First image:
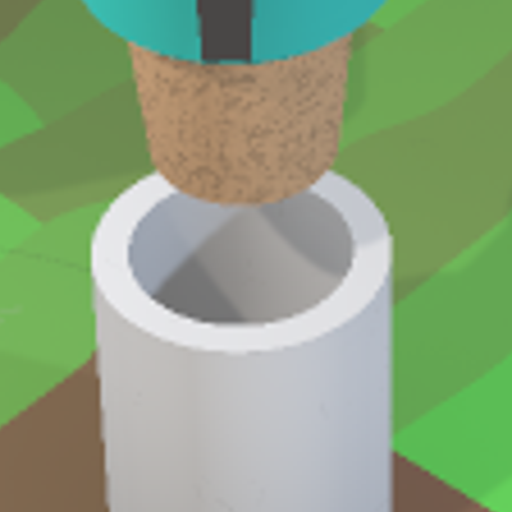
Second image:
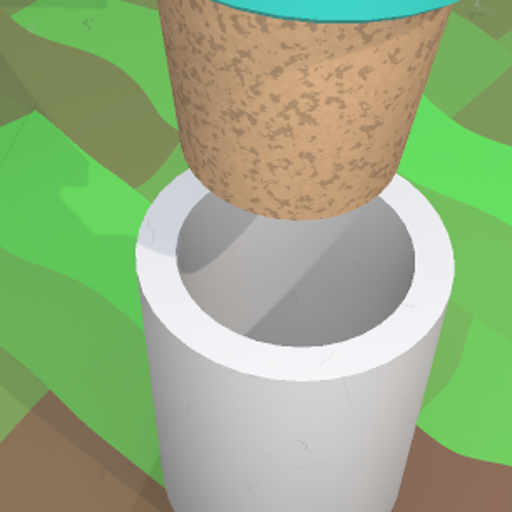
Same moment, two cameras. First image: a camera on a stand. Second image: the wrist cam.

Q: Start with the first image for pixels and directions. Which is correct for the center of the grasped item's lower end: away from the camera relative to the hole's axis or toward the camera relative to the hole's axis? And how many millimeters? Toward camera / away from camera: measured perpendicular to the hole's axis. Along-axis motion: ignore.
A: away, 1.1 mm

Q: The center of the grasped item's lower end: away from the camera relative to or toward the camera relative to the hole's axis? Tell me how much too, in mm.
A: away, 1.1 mm

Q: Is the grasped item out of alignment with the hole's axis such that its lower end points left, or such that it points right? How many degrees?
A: 0 degrees

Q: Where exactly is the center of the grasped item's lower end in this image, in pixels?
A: [244, 142]

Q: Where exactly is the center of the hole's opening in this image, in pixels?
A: [241, 249]

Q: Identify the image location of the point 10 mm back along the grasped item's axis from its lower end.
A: [241, 75]

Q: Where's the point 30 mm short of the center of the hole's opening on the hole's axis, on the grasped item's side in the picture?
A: [234, 47]

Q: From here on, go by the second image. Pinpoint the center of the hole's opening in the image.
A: [296, 252]

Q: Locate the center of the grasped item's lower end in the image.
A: [291, 139]

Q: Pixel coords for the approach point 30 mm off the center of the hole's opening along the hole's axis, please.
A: [312, 12]

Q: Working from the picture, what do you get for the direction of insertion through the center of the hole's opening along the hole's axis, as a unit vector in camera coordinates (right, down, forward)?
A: [-0.07, 0.51, 0.86]

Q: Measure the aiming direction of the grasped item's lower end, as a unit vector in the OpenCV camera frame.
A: [-0.09, 0.50, 0.86]

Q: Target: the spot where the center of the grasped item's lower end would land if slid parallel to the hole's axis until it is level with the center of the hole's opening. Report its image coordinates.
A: [286, 247]

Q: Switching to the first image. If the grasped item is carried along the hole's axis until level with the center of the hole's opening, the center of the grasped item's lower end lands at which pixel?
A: [247, 243]
